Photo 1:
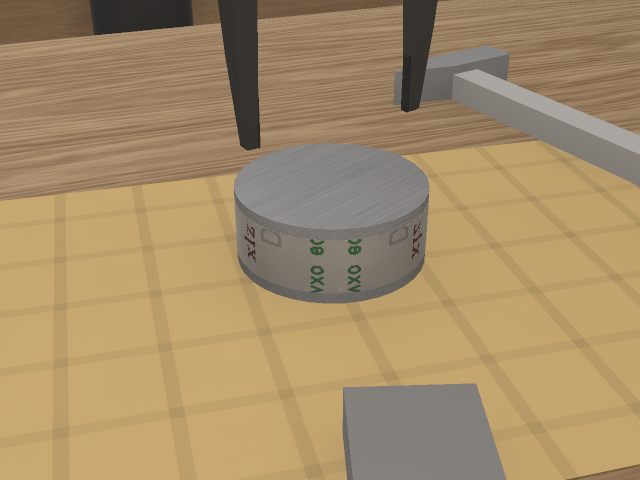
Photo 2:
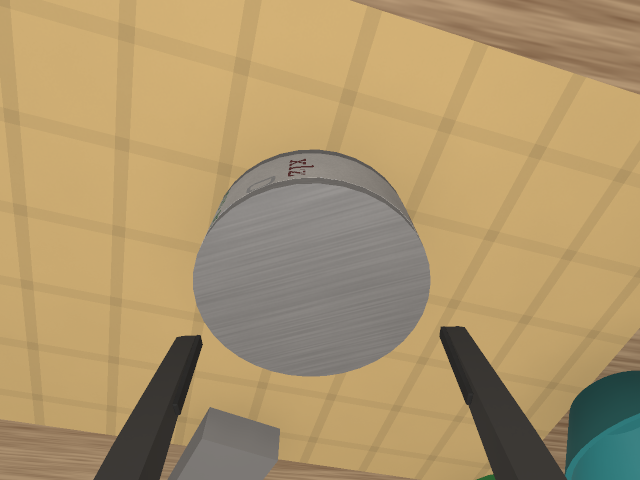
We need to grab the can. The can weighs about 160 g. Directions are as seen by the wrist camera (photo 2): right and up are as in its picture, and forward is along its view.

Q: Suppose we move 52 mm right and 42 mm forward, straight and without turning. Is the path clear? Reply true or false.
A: false

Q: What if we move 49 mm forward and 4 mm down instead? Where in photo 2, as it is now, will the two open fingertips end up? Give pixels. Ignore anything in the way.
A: (235, 320) and (406, 314)

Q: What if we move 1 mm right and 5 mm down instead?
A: (205, 354) and (442, 346)

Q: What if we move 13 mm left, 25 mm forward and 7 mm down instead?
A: (185, 342) and (383, 335)
